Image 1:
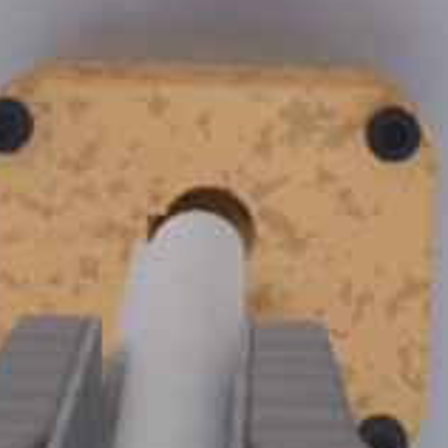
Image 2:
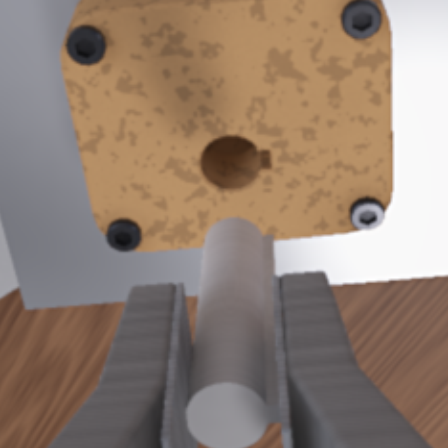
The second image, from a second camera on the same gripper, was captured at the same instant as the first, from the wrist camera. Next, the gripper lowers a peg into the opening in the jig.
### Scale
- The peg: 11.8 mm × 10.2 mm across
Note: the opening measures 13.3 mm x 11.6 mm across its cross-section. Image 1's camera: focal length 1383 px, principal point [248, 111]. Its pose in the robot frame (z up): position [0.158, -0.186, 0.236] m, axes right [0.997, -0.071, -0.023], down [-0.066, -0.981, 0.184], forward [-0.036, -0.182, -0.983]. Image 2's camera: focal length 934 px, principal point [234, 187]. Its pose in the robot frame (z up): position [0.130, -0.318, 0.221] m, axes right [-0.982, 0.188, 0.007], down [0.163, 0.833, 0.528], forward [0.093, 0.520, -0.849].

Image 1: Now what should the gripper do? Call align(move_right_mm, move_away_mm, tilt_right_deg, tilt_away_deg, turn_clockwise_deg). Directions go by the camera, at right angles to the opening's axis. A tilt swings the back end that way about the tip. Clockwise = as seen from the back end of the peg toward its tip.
align(0.7, 3.4, -2, -8, 0)

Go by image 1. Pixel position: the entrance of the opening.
[207, 233]

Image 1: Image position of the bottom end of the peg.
[197, 254]

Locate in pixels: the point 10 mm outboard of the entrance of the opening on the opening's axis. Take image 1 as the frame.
[203, 256]

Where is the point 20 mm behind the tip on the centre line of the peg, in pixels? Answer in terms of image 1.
[186, 345]

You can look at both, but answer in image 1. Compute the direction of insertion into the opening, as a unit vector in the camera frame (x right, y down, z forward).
[0.02, -0.18, 0.98]

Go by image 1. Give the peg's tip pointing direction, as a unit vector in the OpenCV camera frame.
[0.01, -0.33, 0.94]

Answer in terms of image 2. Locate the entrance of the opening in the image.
[231, 164]

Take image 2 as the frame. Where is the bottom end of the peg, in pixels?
[234, 244]

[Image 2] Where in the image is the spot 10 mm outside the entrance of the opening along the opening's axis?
[231, 192]

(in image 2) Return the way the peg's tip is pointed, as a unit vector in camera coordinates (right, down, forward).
[0.02, -0.40, 0.92]

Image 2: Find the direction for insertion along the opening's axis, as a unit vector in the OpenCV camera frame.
[-0.01, -0.53, 0.85]

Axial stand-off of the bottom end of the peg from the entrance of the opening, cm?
2.09 cm

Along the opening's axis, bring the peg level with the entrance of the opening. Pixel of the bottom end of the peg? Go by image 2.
[233, 179]

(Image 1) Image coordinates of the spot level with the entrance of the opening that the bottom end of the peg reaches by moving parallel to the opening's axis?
[207, 206]

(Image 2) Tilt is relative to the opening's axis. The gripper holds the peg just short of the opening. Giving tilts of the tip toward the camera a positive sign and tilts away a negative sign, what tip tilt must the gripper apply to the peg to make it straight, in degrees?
+9°
